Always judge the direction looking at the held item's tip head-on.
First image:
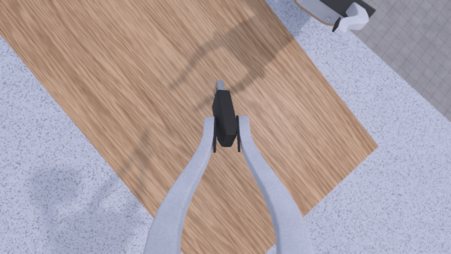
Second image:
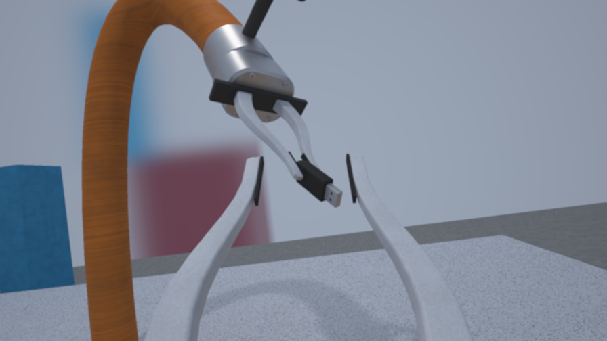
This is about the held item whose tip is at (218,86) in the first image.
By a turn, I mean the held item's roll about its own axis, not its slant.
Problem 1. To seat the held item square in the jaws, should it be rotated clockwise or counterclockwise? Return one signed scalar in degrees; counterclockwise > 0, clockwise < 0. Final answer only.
-16
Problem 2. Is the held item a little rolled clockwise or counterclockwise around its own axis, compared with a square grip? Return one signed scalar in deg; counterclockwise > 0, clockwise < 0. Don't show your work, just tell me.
16
